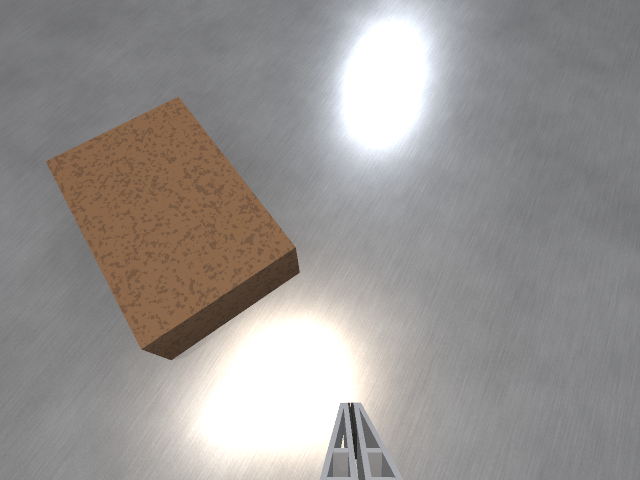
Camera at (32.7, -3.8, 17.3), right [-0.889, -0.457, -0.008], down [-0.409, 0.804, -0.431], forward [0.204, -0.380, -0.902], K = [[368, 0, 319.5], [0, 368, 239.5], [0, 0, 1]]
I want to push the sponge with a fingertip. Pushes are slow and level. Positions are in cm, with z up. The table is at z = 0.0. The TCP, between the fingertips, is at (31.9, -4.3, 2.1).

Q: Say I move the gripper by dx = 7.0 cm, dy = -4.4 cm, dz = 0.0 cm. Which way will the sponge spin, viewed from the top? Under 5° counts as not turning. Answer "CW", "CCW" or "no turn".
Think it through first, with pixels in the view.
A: The push goes from (350, 414) to (252, 241).
In the view, it goes mostly up.
The center of mass is at (175, 218). Projected to the push's height, it's at (170, 211).
The push's line passes right of the center of mass.
Pushing up, right of the center of mass, turns it counterclockwise.
Answer: CCW

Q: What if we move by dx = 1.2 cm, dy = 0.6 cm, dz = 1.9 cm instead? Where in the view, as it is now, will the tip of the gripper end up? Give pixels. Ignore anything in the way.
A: (312, 412)
